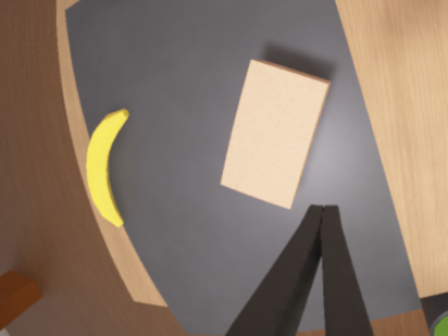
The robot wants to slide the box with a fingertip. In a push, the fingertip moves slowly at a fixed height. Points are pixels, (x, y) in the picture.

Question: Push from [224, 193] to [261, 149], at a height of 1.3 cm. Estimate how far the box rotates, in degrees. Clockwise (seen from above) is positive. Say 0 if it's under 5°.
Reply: 0
